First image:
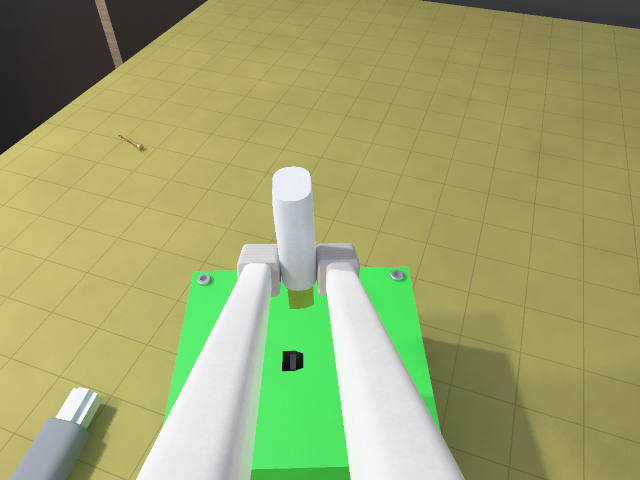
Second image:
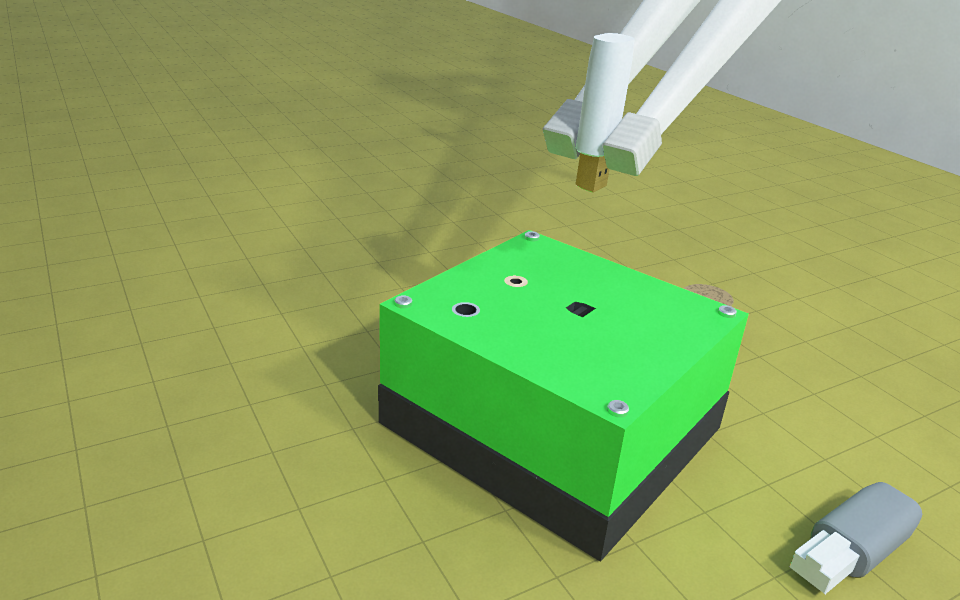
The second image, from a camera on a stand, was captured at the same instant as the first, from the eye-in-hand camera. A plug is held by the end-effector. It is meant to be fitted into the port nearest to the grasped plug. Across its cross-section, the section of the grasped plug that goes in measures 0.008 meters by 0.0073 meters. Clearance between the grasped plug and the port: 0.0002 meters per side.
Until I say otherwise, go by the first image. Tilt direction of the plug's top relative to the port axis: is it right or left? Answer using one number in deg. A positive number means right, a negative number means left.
-2

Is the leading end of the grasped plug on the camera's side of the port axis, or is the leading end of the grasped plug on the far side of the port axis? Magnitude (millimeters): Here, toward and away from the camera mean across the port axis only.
Camera's side, 4 mm
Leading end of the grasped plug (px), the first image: [301, 298]
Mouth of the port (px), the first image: [292, 360]
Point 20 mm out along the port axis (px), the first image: [290, 329]
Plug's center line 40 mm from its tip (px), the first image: [292, 199]
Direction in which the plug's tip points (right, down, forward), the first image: [0.03, 0.70, 0.72]
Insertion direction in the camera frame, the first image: [0.00, 0.70, 0.71]
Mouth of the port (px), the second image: [579, 308]
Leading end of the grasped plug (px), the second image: [589, 186]
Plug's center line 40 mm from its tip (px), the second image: [611, 55]
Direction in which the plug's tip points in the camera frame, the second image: [-0.08, 0.86, 0.51]
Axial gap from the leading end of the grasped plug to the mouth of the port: 41 mm
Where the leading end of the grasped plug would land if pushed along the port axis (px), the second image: [574, 300]
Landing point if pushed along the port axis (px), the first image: [304, 368]
